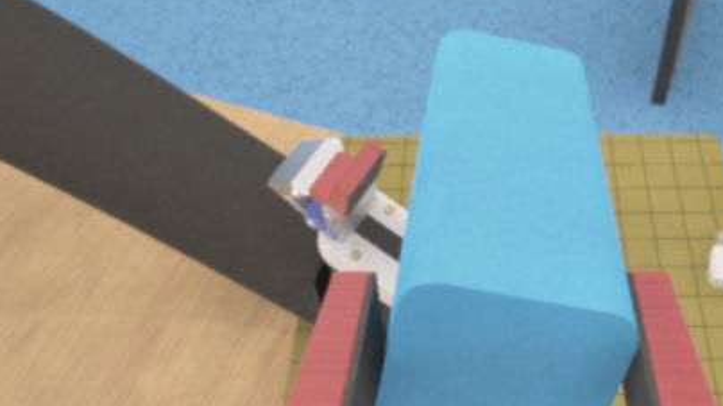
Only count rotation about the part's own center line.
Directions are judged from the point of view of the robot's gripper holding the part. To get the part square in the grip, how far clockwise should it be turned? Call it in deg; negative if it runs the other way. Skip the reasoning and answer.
-13
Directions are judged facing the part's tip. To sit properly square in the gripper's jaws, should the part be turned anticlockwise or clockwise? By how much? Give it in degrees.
13 degrees clockwise
